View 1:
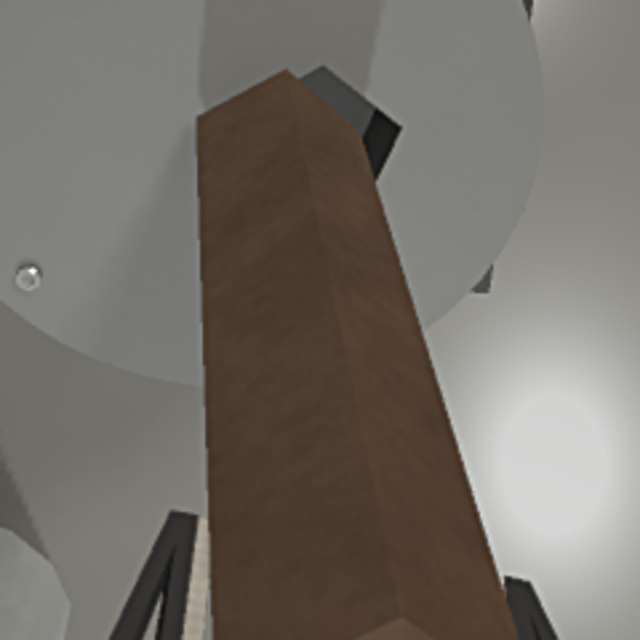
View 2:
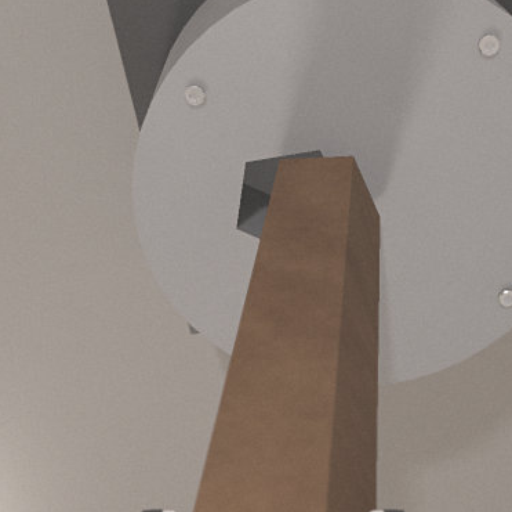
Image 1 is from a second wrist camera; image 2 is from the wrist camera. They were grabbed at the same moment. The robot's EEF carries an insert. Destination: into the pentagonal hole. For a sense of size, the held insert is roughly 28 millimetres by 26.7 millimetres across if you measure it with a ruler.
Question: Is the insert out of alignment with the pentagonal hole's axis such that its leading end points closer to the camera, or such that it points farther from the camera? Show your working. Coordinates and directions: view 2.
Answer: Leading end at [320, 202]
50 mm back along its center line: [303, 325]
If it were straight, that would be at [335, 314]
The difference has a component of 9.3 px farther from the camera
At about 4.48 px/mm, that's 9.3 / 4.48 = 2.1 mm
Its tail end leans asin(2.1 / 50) = 2° that way, so its leading end points closer to the camera
So: Closer
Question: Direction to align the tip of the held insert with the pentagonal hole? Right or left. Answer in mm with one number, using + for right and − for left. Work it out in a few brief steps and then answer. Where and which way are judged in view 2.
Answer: Leading end at [320, 202], pentagonal hole at [291, 202]
Gap along the axis ≈ 2.5 mm
Pushed straight in, it lands at [319, 198]
Its miss has a component of 29.1 px right
Scale that way ≈ 4.12 px/mm
Offset = 29.1 / 4.12 = 7.1 mm
So: -7.1
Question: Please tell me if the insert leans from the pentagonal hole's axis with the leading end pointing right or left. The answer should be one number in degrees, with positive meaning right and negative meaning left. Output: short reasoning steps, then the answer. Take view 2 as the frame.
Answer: Leading end at [320, 202]
50 mm back along its center line: [303, 325]
If it were straight, that would be at [335, 314]
The difference has a component of 32.5 px left
At about 5.26 px/mm, that's 32.5 / 5.26 = 6.2 mm
Its tail end leans asin(6.2 / 50) = 7° that way, so its leading end points right
So: 7
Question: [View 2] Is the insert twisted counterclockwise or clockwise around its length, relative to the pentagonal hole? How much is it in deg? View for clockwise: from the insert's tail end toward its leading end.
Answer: Clockwise, 4 degrees
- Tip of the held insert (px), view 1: [274, 148]
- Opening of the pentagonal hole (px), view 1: [316, 145]
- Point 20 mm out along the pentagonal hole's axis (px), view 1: [313, 202]
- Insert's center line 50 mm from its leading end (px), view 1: [300, 306]
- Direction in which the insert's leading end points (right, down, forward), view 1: [-0.12, -0.40, 0.91]
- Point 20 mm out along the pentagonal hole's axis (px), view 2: [293, 240]
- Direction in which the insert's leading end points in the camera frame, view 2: [0.11, -0.47, 0.88]
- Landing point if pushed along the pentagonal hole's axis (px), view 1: [275, 141]
